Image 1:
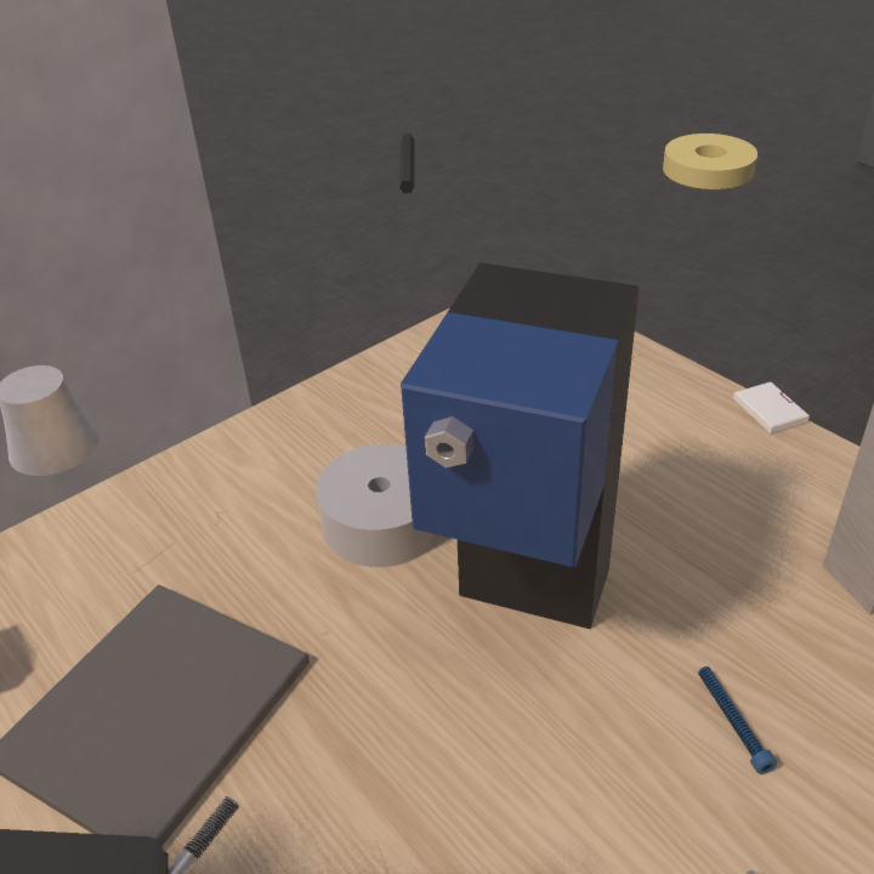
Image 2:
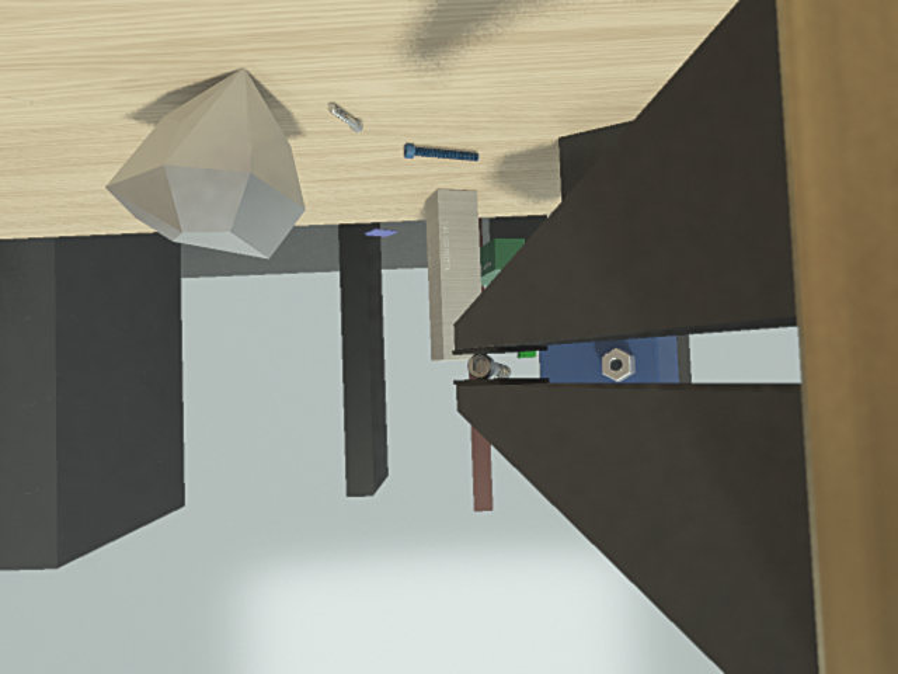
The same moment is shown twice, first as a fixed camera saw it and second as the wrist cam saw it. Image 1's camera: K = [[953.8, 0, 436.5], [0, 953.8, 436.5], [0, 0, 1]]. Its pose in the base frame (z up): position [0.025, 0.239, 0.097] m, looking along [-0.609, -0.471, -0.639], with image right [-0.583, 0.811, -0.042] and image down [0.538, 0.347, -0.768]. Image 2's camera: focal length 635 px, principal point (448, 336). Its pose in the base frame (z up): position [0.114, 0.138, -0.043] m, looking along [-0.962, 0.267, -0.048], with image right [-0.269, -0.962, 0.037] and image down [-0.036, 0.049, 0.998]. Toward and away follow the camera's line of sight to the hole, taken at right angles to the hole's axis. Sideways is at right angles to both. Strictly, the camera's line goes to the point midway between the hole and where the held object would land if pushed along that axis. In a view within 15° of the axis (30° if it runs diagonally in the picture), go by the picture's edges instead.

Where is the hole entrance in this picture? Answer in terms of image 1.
(445, 450)
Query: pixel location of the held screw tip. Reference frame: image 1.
(233, 801)
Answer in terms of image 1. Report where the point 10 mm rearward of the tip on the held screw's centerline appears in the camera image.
(189, 856)
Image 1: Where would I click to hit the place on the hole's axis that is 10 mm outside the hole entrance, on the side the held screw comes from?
(429, 479)
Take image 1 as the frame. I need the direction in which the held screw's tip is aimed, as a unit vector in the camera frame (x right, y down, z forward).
[0.54, -0.61, 0.58]
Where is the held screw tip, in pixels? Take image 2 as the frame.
(504, 372)
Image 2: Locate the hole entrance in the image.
(615, 364)
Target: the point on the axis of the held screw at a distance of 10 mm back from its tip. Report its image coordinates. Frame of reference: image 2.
(492, 369)
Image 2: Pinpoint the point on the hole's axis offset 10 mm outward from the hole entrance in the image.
(606, 365)
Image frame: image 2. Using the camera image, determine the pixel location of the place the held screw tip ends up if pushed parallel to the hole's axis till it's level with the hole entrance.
(623, 365)
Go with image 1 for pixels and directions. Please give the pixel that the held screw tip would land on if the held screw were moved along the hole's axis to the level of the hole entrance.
(433, 447)
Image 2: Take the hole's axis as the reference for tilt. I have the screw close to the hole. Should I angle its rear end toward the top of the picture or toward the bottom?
Bottom
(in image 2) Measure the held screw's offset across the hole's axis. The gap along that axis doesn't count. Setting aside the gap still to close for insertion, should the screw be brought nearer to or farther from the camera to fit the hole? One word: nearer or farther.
farther
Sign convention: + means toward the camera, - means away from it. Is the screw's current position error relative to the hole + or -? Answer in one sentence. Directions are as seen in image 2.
The error is +.
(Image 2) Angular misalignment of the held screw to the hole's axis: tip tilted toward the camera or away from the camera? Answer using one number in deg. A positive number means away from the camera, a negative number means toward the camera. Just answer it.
+13
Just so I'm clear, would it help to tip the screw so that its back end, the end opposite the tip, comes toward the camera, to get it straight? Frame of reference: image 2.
No
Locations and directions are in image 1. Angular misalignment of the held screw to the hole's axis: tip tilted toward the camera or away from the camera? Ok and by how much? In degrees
9° toward
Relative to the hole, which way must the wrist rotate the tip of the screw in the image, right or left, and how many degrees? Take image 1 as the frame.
Left, 10 degrees
